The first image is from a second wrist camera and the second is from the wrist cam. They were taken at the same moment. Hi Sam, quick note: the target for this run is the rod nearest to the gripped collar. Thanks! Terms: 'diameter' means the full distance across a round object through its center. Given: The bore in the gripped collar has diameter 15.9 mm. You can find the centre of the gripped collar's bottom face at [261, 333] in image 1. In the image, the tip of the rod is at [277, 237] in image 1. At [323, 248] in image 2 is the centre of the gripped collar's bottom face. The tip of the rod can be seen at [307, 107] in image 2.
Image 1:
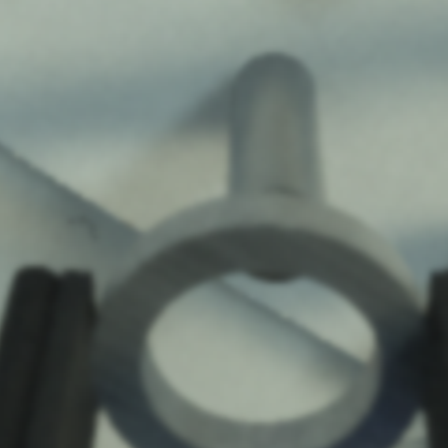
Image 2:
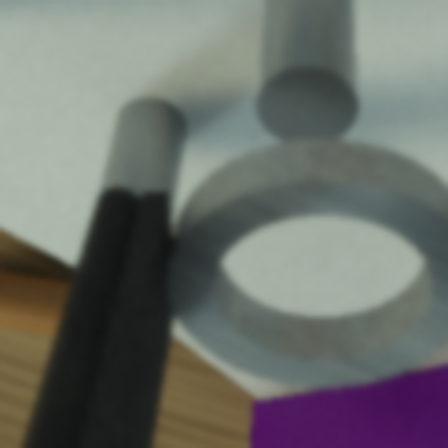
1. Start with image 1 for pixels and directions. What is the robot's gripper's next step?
It's lined up and straight, so push it straight on.
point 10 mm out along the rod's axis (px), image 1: [279, 300]
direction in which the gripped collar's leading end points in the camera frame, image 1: [0.00, -0.24, 0.97]
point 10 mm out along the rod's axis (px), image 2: [306, 182]
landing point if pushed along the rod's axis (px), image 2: [323, 118]
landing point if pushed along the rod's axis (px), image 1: [261, 224]
